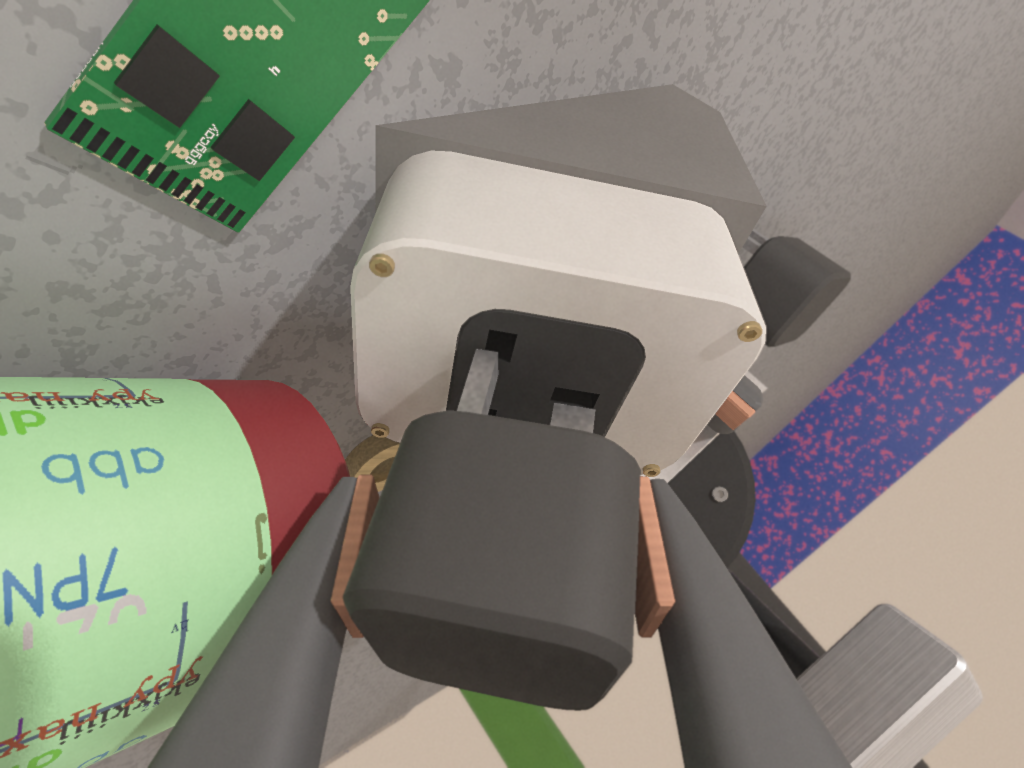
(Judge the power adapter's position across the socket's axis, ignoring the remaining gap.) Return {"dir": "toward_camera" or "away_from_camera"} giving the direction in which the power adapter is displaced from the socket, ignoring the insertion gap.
{"dir": "away_from_camera"}
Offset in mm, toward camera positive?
-1 mm
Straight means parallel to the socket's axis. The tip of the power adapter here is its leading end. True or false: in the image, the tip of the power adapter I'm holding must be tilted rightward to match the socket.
False
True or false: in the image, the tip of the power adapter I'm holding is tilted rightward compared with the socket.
True
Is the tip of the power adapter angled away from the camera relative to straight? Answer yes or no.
no
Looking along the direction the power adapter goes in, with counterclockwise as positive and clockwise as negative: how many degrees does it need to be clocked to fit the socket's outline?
-9.5°
